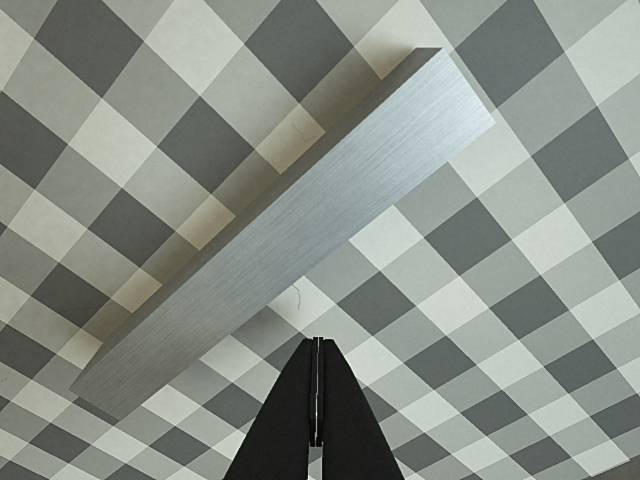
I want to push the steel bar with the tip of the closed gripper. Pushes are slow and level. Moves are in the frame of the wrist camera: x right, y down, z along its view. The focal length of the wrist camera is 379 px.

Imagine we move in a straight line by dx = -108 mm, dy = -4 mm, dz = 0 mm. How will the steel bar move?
It slides, and turns clockwise by about 25° (seen from above).

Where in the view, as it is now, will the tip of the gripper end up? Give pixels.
(44, 341)

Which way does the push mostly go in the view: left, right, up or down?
left

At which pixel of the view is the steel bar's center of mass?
(249, 258)

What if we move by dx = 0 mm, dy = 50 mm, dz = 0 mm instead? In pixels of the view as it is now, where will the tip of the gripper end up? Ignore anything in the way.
(318, 476)

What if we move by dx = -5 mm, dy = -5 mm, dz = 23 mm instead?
(307, 325)
